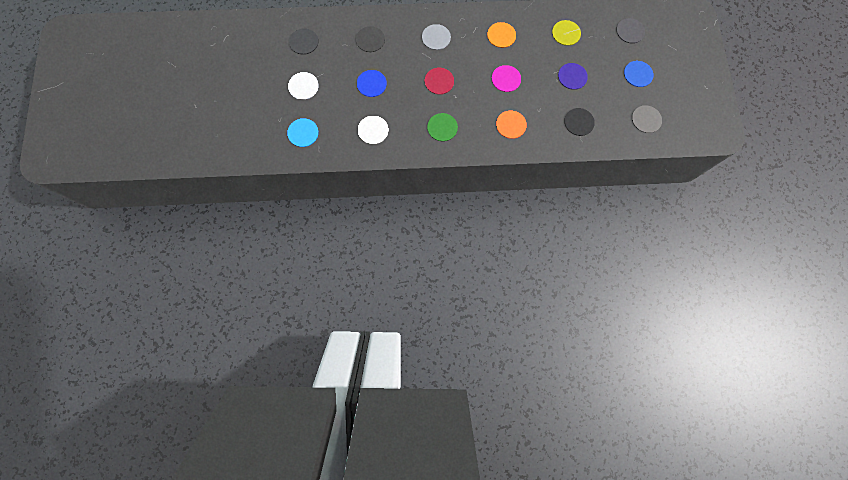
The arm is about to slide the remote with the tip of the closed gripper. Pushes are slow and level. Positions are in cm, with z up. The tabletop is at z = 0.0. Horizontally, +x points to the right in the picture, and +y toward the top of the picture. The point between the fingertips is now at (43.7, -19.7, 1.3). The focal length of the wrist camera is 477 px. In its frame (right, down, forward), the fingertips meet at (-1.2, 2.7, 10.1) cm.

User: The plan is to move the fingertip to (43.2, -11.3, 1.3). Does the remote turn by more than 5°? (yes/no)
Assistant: yes
